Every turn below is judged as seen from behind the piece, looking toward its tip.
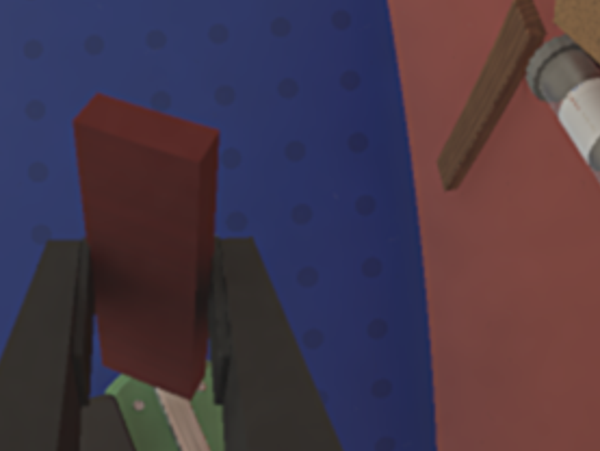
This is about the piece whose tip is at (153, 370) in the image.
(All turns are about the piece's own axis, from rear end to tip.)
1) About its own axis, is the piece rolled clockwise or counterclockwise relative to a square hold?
Clockwise
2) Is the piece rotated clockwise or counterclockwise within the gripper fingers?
Clockwise
